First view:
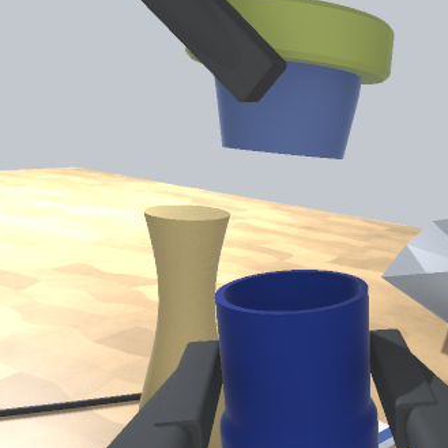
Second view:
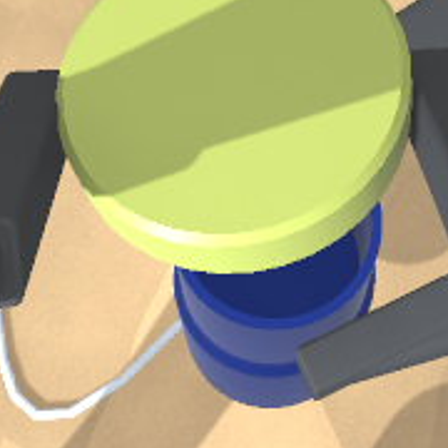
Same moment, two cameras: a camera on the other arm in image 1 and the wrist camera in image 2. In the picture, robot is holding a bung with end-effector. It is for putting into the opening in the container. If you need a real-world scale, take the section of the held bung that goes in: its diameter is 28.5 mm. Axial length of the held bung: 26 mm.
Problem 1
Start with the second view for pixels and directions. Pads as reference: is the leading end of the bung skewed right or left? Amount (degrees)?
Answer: 6° right
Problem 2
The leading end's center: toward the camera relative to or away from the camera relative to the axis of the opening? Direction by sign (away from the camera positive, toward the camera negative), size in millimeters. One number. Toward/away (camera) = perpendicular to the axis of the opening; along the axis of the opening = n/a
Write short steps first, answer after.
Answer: The second view: leading end at [257, 169], opening at [277, 221]
The first view: leading end at [283, 153], opening at [292, 289]
Let g be the gap along the axis, d the offset away from the second view's camera, and s the offset to the right in the second view
s ≈ -2.9 mm
In the second view it looks 6.5 mm out along the axis: 0.29 g + 0.96 d + 0.03 s = 6.5
In the first view it looks 27.9 mm out along the axis: 0.96 g - 0.12 d - 0.26 s = 27.9
Solving: g = 28.1 mm, d = -1.6 mm
Answer: -1.6
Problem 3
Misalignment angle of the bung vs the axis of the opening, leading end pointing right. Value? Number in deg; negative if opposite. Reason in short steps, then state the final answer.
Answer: Leading end at [257, 169]
20 mm back along its center line: [239, 96]
If it were straight, that would be at [257, 111]
The difference has a component of 18.5 px left
At about 8.7 px/mm, that's 18.5 / 8.7 = 2.1 mm
Its back end leans asin(2.1 / 20) = 6° that way, so its leading end points right
Answer: 6
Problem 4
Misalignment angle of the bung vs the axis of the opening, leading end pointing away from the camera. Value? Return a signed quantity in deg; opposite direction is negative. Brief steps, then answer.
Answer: Leading end at [257, 169]
20 mm back along its center line: [239, 96]
If it were straight, that would be at [257, 111]
The difference has a component of 15.3 px away from the camera
At about 8.06 px/mm, that's 15.3 / 8.06 = 1.9 mm
Its back end leans asin(1.9 / 20) = 5° that way, so its leading end points toward the camera
Answer: -5
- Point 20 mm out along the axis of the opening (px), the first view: [287, 194]
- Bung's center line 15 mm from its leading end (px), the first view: [289, 76]
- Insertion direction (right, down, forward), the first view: [0.02, 0.96, 0.29]
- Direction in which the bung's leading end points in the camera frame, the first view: [-0.10, 0.97, 0.22]
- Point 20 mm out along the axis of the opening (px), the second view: [279, 178]
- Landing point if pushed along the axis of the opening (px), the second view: [258, 231]
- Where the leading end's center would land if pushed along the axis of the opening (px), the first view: [291, 285]
